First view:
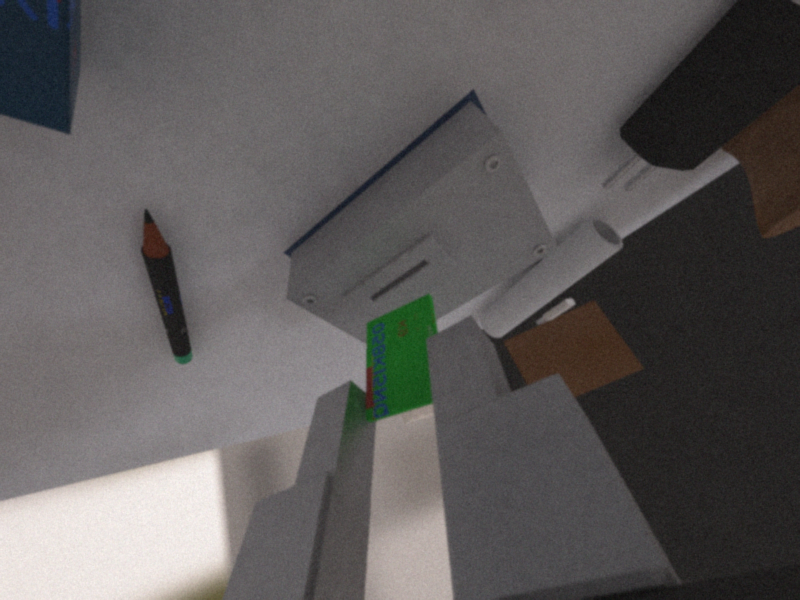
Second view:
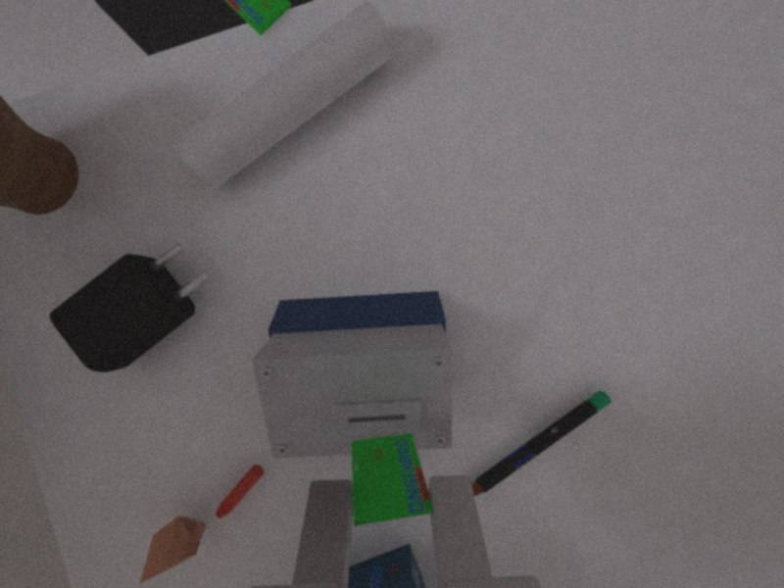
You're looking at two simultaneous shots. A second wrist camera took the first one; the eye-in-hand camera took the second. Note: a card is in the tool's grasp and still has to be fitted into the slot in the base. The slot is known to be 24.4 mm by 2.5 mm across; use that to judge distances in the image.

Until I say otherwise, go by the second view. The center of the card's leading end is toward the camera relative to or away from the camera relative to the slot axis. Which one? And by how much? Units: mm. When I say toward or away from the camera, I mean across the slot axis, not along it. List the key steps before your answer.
The second view: leading end at (381, 438), slot at (376, 419)
The first view: leading end at (397, 309), slot at (397, 282)
Let g be the gap along the axis, d the offset away from the second view's camera, and s the offset to the right in the second view
s ≈ 2.2 mm
In the second view it looks 7.0 mm out along the axis: 0.64 g + 0.77 d - 0.01 s = 7.0
In the first view it looks 8.5 mm out along the axis: 0.7 g - 0.66 d + 0.28 s = 8.5
Solving: g = 11.1 mm, d = -0.1 mm
=> toward, 0.1 mm
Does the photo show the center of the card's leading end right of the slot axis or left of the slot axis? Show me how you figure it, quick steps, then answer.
Leading end at (381, 438), slot at (376, 419)
Gap along the axis ≈ 11.2 mm
Pushed straight in, it lands at (382, 419)
Its miss has a component of 5.1 px right
Scale that way ≈ 2.33 px/mm
Offset = 5.1 / 2.33 = 2.2 mm
=> right
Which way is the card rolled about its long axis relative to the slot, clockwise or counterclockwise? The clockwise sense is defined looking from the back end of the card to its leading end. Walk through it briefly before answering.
Across its leading end, its midline runs from (351, 442) to (411, 435)
Matched to the slot, that would run from (351, 443) to (411, 434)
So it's rolled about 2° clockwise
=> clockwise
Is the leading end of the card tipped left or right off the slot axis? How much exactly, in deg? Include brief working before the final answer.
Leading end at (381, 438)
30 mm back along its center line: (393, 511)
If it were straight, that would be at (380, 512)
The difference has a component of 12.4 px right
At about 3.29 px/mm, that's 12.4 / 3.29 = 3.8 mm
Its back end leans asin(3.8 / 30) = 7° that way, so its leading end points left
=> left, 7 degrees
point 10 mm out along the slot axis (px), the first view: (402, 303)
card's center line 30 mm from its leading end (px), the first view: (404, 403)
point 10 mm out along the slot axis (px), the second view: (376, 436)
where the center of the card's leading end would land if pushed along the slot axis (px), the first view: (392, 285)
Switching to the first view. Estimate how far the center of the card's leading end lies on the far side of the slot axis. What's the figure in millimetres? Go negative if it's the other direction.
+1.0
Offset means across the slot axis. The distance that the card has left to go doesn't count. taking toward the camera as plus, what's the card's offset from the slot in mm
-1.0 mm
